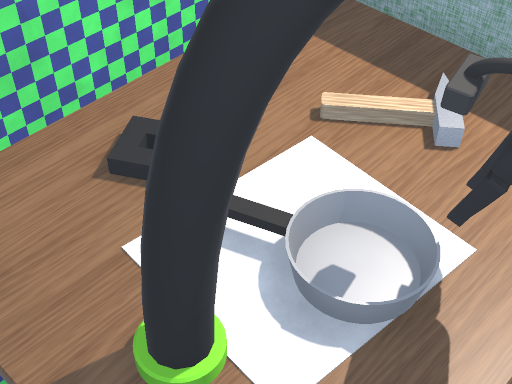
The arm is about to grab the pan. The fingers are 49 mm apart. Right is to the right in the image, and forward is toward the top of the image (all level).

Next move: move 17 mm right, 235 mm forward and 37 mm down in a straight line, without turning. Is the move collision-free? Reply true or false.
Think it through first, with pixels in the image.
Path of the gripper's tip: [464, 203] to [431, 96]
Height above the table: 81 mm to 44 mm
Nothing is in the way.
Answer: true
